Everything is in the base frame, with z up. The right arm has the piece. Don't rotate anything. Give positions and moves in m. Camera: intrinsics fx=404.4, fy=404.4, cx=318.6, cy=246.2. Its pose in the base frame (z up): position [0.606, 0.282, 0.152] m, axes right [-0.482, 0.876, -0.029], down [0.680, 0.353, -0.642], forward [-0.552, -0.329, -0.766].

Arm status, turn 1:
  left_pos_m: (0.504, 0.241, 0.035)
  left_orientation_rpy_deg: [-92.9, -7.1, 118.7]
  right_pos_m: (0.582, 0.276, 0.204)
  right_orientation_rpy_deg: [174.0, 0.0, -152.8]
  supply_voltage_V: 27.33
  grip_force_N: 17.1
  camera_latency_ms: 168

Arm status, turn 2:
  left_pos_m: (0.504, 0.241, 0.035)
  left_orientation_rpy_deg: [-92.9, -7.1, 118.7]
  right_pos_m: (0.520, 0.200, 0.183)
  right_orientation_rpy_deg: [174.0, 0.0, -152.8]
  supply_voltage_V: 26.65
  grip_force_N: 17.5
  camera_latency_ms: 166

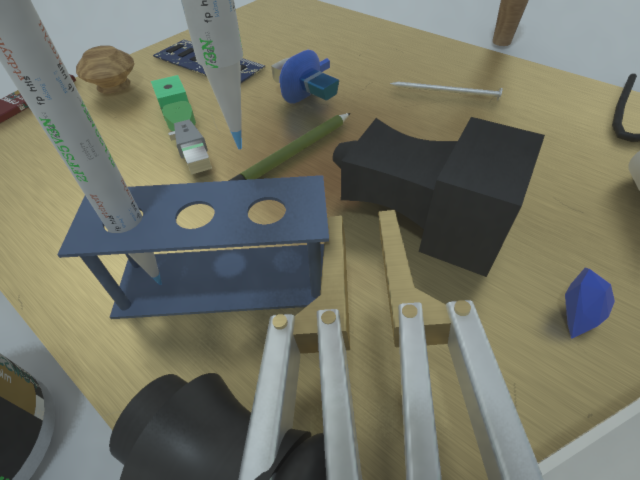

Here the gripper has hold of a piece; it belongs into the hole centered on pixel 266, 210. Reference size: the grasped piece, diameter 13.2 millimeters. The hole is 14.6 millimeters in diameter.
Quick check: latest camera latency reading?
166 ms
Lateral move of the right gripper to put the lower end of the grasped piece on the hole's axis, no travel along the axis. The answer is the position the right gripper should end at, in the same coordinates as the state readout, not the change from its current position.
(0.523, 0.209, 0.183)
